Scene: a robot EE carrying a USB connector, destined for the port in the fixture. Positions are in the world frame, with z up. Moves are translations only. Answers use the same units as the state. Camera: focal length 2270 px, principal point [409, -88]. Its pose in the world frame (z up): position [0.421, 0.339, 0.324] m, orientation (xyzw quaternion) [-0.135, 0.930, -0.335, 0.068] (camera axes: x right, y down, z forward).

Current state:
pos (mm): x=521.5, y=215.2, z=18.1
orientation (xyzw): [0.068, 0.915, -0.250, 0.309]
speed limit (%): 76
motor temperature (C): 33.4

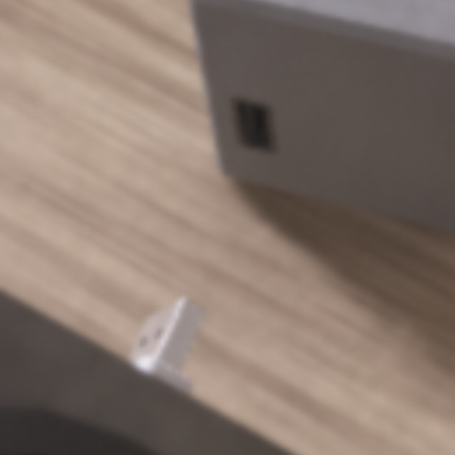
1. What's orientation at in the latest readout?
[0.068, 0.915, -0.250, 0.309]
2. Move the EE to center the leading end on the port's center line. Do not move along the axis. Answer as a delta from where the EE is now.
x=0.9, y=0.0, z=-1.1
